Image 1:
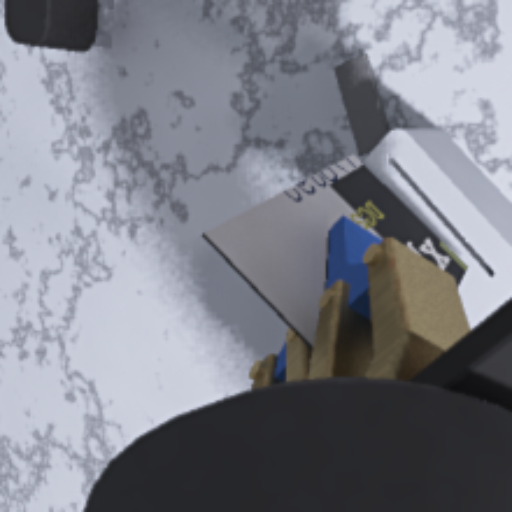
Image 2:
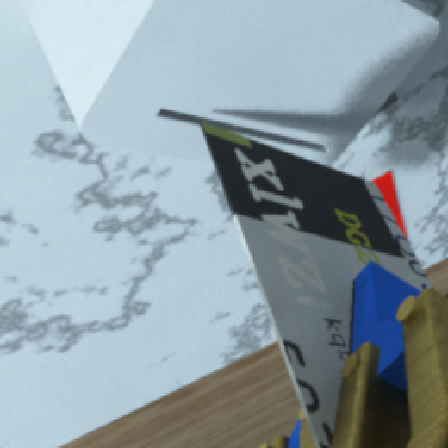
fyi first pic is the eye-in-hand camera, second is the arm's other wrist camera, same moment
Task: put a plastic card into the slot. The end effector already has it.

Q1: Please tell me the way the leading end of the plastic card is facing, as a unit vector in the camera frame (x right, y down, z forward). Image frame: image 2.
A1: [-0.37, -0.70, 0.61]
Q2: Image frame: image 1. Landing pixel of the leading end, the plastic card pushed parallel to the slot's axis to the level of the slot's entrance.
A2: (421, 207)
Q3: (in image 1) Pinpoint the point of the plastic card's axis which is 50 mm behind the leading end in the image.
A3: (356, 264)
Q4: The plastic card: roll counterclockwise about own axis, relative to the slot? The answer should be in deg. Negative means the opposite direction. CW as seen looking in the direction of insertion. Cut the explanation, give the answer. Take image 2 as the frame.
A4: 0
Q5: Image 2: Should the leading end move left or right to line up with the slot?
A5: Left
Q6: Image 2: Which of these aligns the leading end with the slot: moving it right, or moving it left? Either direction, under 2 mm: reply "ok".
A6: Left
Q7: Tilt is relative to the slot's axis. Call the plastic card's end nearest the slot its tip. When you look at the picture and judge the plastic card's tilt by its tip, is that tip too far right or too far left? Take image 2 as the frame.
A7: The tip is too far right.
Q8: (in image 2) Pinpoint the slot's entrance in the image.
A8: (254, 133)
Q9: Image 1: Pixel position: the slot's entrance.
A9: (438, 213)
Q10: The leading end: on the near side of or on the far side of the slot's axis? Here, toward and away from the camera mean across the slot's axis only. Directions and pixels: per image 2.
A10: Far side
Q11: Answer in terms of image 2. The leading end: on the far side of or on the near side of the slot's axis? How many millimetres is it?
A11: Far side, 3.3 mm
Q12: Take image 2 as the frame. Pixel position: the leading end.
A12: (296, 156)
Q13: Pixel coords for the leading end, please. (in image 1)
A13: (409, 210)
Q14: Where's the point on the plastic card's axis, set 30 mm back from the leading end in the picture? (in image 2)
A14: (337, 243)
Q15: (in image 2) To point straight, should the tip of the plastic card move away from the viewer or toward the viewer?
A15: toward
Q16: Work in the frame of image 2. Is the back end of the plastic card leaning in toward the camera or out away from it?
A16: toward
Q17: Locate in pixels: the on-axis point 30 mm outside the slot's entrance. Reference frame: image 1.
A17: (401, 226)
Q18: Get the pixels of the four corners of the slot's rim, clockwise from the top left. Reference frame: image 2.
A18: (162, 109), (330, 147), (326, 152), (158, 116)
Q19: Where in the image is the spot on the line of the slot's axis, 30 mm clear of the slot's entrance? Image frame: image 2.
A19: (309, 222)
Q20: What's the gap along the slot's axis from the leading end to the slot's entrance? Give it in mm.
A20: 10.1 mm
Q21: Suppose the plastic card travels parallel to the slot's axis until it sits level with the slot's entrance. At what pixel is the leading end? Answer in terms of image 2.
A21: (278, 128)
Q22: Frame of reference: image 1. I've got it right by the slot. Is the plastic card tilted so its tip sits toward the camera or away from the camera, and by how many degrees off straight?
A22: Tip away from the camera, 4°
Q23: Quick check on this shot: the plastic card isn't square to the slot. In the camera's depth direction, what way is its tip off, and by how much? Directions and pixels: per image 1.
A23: Away from the camera, 4°
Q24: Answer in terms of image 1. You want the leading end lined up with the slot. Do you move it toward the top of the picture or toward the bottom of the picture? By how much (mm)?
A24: Down, 4.0 mm
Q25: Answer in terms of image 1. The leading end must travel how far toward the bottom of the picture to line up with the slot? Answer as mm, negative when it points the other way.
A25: 4.0
